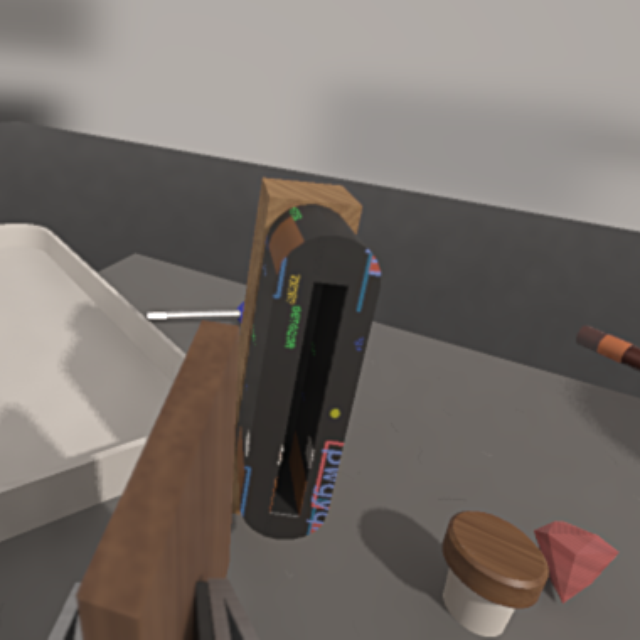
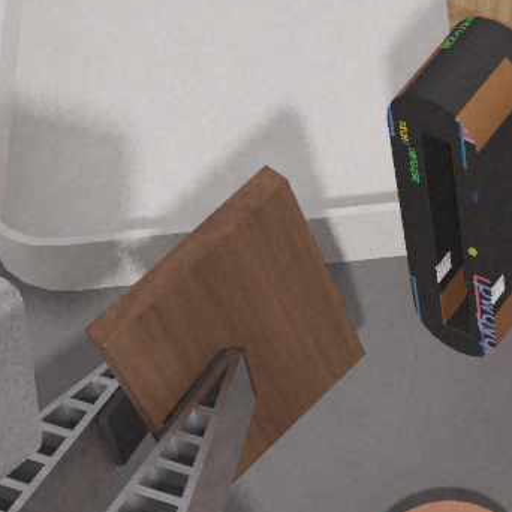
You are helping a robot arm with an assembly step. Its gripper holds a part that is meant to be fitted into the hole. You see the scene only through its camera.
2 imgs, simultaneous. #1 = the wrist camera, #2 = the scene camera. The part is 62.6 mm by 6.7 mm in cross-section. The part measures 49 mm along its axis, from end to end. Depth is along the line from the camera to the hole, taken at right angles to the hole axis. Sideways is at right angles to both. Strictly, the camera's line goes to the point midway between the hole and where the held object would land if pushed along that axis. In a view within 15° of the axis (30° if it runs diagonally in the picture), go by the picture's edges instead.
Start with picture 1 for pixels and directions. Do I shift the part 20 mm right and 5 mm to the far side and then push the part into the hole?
Not yet. Swing the part's tail end 14° right and 4° to the near side, pivoting on its leading end. Roll it 5° clockwise, as seen from its tail end. Then make that move, and push it straight in.
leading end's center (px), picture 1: (217, 454)
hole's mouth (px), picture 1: (305, 409)
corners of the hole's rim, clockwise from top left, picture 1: (313, 282), (347, 286), (299, 516), (270, 512)
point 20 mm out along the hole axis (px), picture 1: (322, 472)
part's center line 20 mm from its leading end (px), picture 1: (190, 544)
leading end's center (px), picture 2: (318, 264)
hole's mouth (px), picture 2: (446, 240)
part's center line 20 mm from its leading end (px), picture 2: (252, 327)
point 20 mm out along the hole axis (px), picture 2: (396, 303)
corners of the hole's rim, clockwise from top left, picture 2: (419, 132), (449, 144), (471, 336), (444, 324)
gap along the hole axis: 19 mm
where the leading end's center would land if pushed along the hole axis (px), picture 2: (367, 205)
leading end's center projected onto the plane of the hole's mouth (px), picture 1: (217, 397)
